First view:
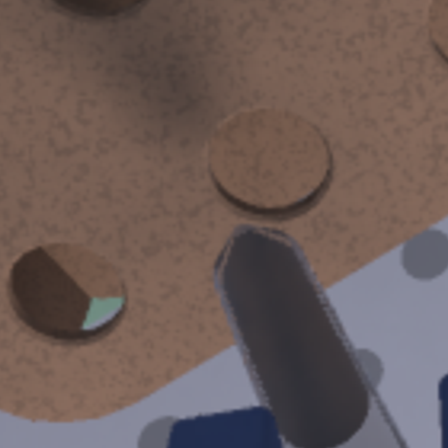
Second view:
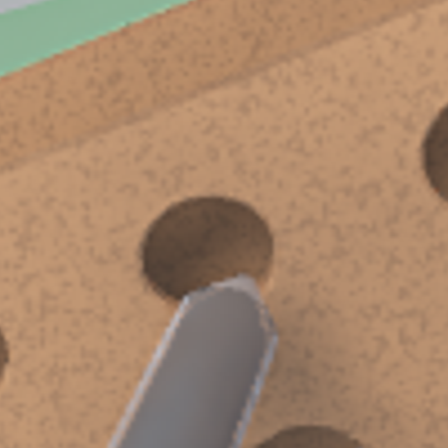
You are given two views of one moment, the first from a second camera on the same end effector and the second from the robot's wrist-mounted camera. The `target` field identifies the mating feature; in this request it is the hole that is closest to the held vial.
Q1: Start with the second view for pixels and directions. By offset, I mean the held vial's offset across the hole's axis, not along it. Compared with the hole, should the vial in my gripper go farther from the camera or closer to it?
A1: It should go farther from the camera.
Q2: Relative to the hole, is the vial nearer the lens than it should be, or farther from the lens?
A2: Nearer
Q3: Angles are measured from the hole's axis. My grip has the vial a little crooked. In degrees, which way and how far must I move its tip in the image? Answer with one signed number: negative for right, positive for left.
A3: 17.7°
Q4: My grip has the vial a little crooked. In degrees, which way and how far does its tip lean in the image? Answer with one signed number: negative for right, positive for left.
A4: -17.7°
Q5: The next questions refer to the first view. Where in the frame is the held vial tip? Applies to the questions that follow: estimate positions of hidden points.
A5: (242, 233)
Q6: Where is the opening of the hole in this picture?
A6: (267, 165)
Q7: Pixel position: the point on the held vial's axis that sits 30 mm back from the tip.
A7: (321, 405)
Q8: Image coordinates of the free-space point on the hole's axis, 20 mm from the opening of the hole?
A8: (249, 274)
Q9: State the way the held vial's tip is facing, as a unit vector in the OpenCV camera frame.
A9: [-0.30, -0.33, 0.90]
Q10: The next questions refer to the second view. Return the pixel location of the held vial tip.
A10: (244, 286)
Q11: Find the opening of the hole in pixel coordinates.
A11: (209, 259)
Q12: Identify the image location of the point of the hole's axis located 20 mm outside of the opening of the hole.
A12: (229, 376)
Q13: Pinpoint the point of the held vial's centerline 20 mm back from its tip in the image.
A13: (189, 413)
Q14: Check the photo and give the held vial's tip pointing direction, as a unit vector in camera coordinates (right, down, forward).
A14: [0.31, -0.40, 0.86]
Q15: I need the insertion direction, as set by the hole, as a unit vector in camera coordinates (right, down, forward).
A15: [0.00, -0.41, 0.91]
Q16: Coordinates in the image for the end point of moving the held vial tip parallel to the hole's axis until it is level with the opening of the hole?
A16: (234, 239)
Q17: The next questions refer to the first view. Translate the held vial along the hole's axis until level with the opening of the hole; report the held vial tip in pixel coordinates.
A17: (251, 187)
